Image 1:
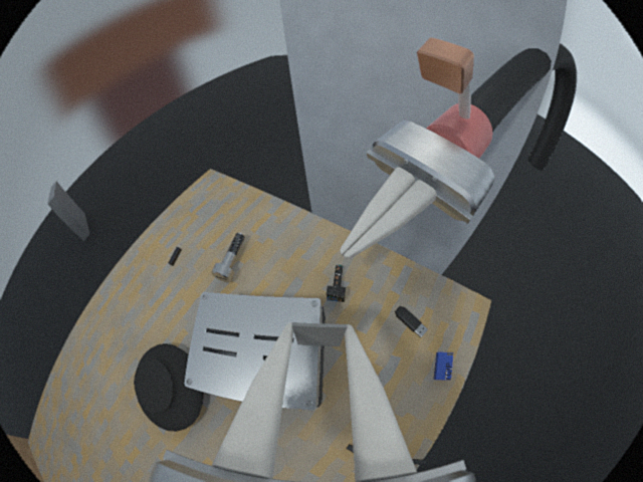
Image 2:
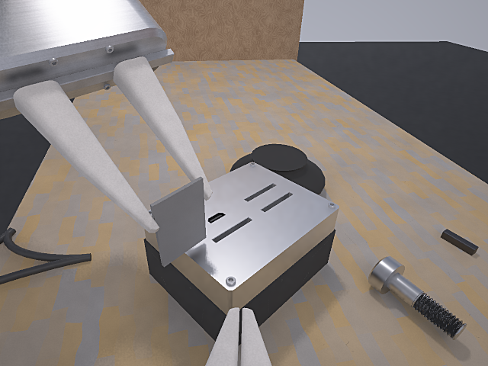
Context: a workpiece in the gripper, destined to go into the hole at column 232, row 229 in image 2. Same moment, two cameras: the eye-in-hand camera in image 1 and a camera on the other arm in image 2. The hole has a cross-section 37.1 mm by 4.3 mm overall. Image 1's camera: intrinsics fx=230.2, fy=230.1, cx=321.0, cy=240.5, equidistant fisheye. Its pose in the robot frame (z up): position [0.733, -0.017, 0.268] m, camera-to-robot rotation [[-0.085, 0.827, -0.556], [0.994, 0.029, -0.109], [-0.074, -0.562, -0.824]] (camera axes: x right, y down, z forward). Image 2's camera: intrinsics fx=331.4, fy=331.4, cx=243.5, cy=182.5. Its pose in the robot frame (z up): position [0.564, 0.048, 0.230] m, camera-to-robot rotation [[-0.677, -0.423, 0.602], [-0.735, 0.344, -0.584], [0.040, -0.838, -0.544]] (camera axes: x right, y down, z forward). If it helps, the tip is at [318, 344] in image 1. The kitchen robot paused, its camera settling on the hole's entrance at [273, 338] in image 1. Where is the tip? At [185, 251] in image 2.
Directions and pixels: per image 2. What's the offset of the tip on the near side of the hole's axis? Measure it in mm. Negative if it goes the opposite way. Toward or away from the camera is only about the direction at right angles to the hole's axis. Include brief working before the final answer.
Image 2: tip at [185, 251], hole at [232, 229]
Image 1: tip at [318, 344], hole at [273, 338]
Let g be the gap along the axis, d the offset away from image 2's camera, and s the offset to the right in image 2
s ≈ -33.8 mm
In image 2 it looks -15.1 mm out along the axis: 0.76 g + 0.65 d + 0.06 s = -15.1
In image 1 it looks -16.6 mm across the axis (down is positive): 0.98 d - 0.19 s = -16.6
Solving: g = 2.9 mm, d = -23.5 mm
So: 23.5

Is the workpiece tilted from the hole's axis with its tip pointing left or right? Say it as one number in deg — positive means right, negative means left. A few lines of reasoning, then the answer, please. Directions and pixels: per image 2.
Tip at [185, 251]
50 mm back along its center line: [178, 195]
If it were straight, that would be at [180, 188]
The difference has a component of 1.0 px left
At about 1.76 px/mm, that's 1.0 / 1.76 = 0.6 mm
Its tail end leans asin(0.6 / 50) = 1° that way, so its tip points right
So: 1

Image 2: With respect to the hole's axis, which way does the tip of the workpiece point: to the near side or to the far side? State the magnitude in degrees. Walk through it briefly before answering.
If it were straight, the workpiece would be seen about 46° from end-on
It's seen about 39° from end-on
Its tail end leans 46 - 39 = 7° to the near side, so its tip points to the far side
So: far side, 7°

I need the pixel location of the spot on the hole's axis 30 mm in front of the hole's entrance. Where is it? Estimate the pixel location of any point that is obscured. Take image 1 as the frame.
[262, 331]

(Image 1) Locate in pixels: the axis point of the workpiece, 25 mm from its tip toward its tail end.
[319, 337]

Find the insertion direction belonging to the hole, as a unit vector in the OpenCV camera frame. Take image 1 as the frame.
[0.07, 0.56, 0.82]

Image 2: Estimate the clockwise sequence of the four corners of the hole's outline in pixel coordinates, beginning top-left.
[211, 239], [248, 217], [252, 219], [215, 242]

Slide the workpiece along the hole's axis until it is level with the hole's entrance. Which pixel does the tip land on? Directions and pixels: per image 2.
[185, 254]

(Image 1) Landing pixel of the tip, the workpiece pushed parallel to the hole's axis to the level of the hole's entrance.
[319, 345]

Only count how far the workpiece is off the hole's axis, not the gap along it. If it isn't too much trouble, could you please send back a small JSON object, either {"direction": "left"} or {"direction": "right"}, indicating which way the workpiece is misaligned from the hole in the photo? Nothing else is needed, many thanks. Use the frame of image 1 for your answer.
{"direction": "right"}

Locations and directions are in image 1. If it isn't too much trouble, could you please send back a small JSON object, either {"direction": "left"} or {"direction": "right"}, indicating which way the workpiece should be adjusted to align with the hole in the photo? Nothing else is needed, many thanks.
{"direction": "left"}
